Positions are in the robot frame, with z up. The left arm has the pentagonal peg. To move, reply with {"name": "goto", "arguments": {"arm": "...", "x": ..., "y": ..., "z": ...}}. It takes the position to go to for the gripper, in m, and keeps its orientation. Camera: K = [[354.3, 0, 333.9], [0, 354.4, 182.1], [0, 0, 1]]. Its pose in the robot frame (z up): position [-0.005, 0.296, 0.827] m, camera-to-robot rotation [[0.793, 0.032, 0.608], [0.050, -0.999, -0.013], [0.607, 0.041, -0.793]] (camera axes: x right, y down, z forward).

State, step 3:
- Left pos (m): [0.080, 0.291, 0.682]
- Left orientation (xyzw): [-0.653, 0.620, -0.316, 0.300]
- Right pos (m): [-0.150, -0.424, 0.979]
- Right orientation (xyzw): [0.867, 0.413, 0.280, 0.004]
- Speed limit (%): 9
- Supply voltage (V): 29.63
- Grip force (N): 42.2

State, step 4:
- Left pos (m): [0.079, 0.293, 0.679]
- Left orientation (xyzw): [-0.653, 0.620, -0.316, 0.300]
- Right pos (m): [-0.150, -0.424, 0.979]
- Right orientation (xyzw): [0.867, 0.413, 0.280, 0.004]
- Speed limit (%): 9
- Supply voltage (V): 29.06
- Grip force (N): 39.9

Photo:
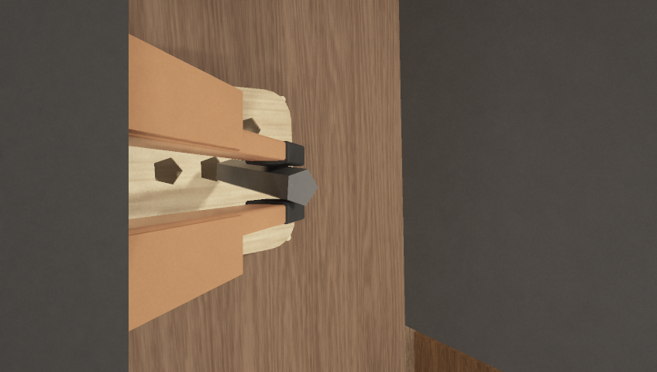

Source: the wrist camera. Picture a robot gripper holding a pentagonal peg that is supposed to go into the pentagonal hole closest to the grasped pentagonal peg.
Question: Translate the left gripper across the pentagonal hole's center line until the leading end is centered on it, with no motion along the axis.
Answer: {"name": "goto", "arguments": {"arm": "left", "x": 0.076, "y": 0.294, "z": 0.679}}
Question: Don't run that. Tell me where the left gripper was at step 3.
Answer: [0.080, 0.291, 0.682]
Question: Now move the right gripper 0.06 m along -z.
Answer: {"name": "goto", "arguments": {"arm": "right", "x": -0.150, "y": -0.424, "z": 0.919}}
